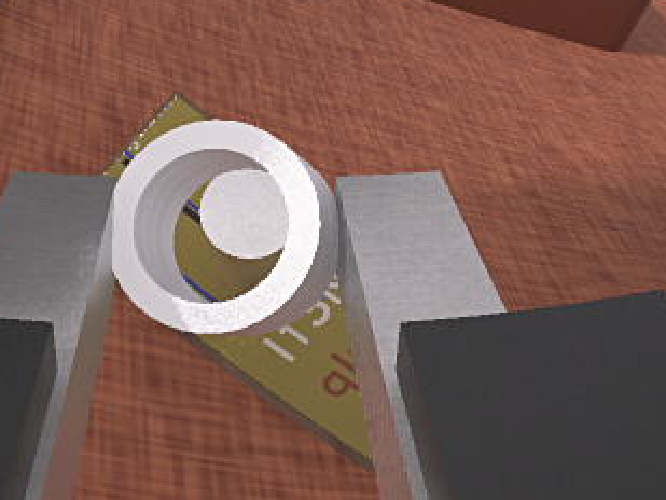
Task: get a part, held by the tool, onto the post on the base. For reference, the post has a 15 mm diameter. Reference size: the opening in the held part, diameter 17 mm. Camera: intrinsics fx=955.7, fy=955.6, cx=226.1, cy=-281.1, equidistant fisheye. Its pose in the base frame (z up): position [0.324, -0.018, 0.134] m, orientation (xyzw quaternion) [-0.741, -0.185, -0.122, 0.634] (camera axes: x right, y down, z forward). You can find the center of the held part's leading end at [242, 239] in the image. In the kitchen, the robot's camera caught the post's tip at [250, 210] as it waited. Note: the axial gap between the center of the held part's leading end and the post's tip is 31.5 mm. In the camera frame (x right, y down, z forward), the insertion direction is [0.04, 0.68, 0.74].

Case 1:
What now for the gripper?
Swing the part's tail end 15 degrees right and 4 degrees toward the top of the picture, pivoting on its leading end. Shift the part 11 mm toward the top of the picture. Then push it straight on.

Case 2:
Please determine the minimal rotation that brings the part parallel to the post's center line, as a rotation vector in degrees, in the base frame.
[-9, 11, 7]

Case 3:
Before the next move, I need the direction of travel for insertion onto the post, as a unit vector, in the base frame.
[0.29, 0.64, -0.71]

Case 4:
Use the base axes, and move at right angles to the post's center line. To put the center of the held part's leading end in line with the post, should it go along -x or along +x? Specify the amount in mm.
-x, 4 mm

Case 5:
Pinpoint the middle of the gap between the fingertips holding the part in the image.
[226, 213]

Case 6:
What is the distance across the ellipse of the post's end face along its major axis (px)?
101 px

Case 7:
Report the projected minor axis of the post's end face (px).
93 px

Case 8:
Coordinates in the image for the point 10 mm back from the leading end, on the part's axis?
[214, 227]

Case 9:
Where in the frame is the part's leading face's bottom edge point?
[245, 336]

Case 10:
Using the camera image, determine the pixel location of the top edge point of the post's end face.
[249, 164]

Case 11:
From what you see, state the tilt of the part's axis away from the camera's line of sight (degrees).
19 degrees

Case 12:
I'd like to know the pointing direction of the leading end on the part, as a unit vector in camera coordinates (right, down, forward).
[0.31, 0.59, 0.74]

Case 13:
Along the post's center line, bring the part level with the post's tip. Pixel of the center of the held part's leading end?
[249, 279]

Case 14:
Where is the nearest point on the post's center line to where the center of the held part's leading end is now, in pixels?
[244, 152]

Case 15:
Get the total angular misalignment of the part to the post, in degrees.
16 degrees

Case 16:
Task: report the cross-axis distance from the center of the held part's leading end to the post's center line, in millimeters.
11 mm
